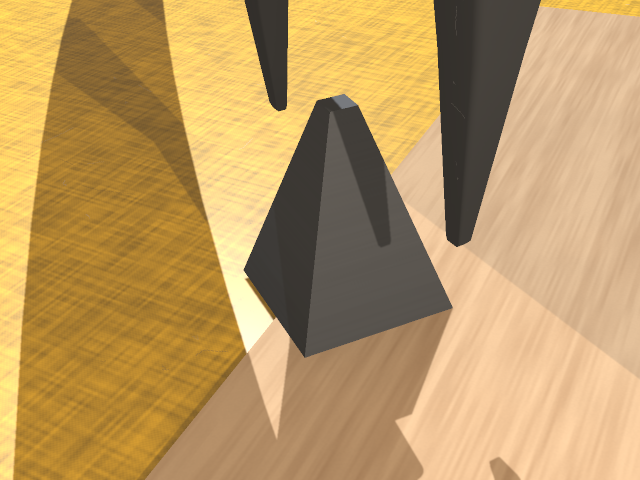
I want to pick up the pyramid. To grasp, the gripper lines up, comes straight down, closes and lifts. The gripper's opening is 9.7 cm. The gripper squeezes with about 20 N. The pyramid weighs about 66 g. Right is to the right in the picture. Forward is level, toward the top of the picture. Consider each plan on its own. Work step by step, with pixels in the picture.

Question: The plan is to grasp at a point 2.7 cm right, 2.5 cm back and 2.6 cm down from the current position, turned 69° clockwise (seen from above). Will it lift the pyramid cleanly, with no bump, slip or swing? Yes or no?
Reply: Open fingertips: [353, 367] and [528, 210]
Their height above the table: 1.8 cm
Way in: clear.
Between the pads: nothing. They close 1.0 cm to the side of it.
Answer: No

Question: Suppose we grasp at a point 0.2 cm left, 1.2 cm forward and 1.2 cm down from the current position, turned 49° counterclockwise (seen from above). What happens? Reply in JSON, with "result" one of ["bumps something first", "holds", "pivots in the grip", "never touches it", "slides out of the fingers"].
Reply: Open fingertips: [206, 172] and [499, 189]
Their height above the table: 3.3 cm
Way in: clear.
The fingers overlap it by 1.9 cm from their tips.
They meet a corner or a slope.
That's too steep for friction to hold.
Answer: {"result": "slides out of the fingers"}

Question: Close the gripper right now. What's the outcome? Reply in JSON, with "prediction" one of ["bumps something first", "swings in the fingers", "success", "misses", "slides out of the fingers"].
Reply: Open fingertips: [282, 110] and [451, 237]
Their height above the table: 4.4 cm
Way in: clear.
The fingers overlap it by 2.3 cm from their tips.
Width at the pads: 2.3 cm
Once gripped, the pads press on it about 20° from head-on.
Weight: about 66 g
Center of mass: [342, 237], 0.6 cm horizontally from the middle of where it's gripped
The pads can hold that.
Answer: {"prediction": "success"}
